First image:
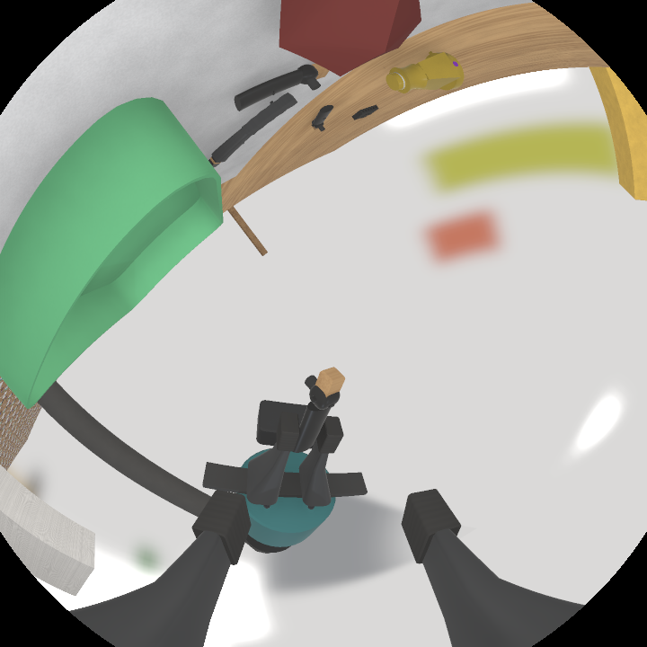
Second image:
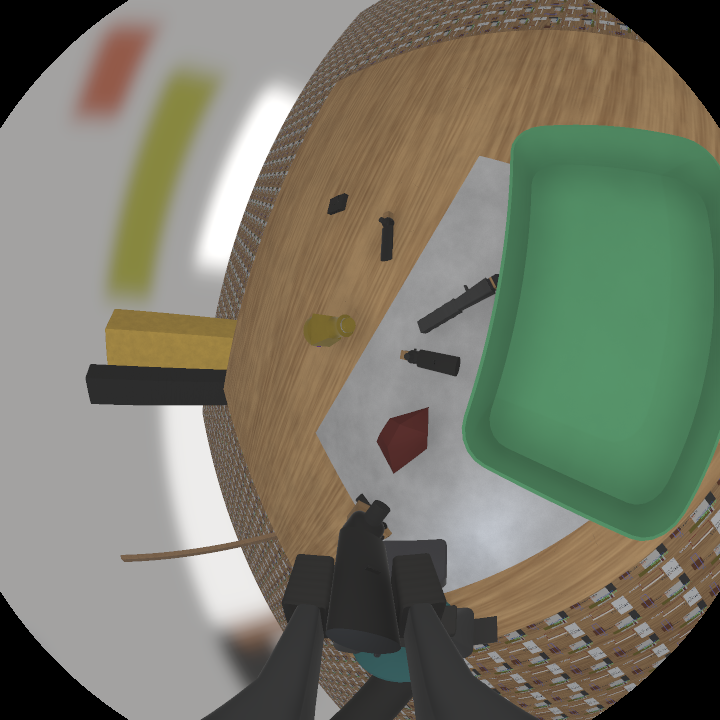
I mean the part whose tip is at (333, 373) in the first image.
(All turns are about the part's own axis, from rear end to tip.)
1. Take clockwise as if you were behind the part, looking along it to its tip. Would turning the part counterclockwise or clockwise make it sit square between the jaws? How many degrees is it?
31.9° counterclockwise
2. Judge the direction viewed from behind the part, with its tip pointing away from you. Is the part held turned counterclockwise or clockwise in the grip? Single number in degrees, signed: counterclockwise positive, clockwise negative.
-31.9
